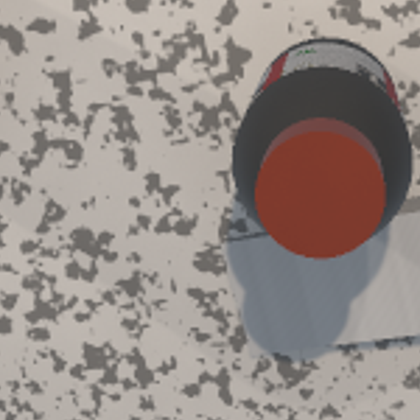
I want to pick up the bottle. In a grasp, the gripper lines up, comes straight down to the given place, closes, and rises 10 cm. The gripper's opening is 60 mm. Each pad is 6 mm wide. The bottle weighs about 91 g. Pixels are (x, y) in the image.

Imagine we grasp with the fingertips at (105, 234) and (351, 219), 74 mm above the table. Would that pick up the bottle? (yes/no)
no
